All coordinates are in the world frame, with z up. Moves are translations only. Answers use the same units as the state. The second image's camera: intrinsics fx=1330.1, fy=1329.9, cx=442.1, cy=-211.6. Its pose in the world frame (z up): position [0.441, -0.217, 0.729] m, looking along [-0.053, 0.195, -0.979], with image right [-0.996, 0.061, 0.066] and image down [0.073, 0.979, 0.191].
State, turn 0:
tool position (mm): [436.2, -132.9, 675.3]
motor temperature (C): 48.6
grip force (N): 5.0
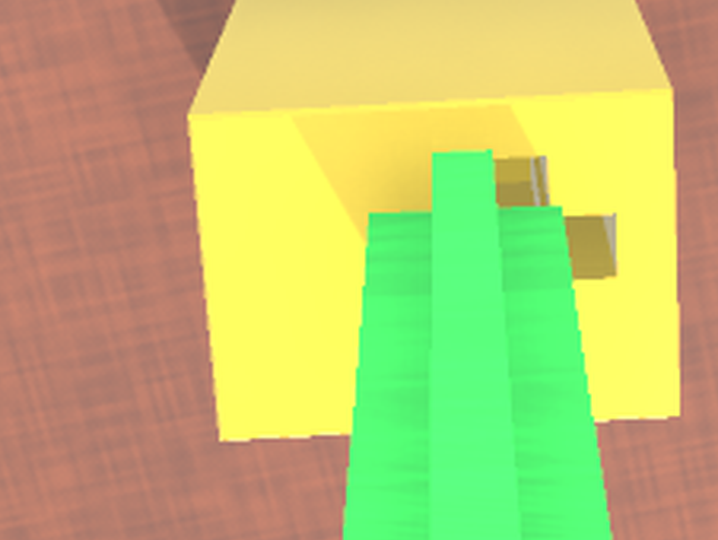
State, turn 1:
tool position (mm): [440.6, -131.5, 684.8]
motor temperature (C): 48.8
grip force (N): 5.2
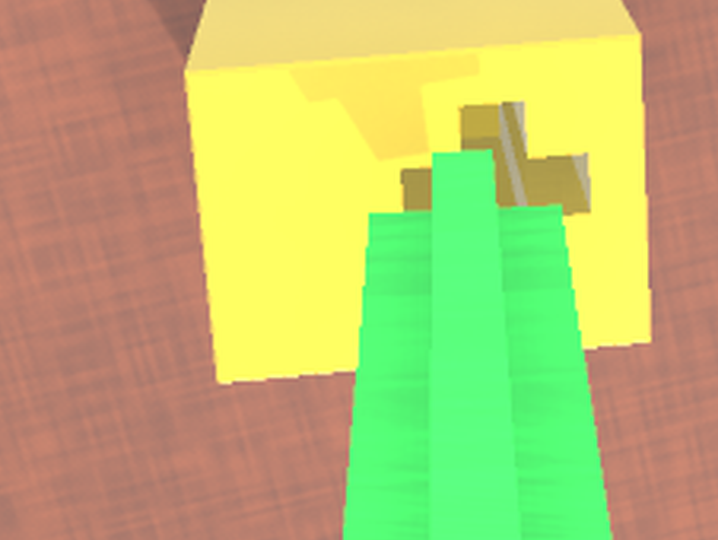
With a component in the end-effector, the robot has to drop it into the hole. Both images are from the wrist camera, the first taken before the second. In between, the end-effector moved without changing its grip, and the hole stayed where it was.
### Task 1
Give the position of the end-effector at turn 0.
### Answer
[436.2, -132.9, 675.3]
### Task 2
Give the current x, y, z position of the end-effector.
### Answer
[440.6, -131.5, 684.8]
